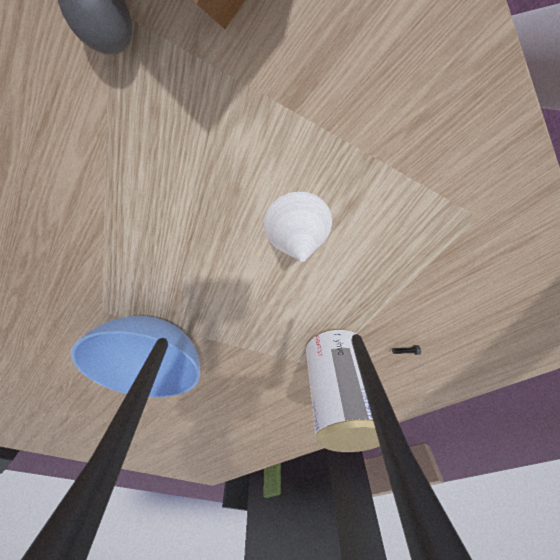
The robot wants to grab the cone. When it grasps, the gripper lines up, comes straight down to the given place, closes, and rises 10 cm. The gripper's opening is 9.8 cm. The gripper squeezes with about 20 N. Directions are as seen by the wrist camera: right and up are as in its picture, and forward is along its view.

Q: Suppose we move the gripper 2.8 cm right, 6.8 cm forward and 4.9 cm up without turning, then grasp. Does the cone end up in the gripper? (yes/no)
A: no

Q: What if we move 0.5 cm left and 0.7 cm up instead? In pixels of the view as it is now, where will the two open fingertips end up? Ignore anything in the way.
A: [157, 328] and [341, 324]

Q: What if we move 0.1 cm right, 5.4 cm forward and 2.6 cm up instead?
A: [200, 288] and [331, 286]

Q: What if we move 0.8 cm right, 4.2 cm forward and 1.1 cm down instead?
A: [205, 342] and [345, 339]

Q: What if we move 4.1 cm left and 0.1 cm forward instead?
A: [90, 340] and [273, 337]

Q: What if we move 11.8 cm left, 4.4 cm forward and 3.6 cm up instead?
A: [28, 275] and [166, 272]

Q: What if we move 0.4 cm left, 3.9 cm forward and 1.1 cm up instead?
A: [186, 310] and [329, 308]

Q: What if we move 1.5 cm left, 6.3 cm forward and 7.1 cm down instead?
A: [184, 412] and [309, 409]

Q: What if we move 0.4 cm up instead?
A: [167, 334] and [351, 331]
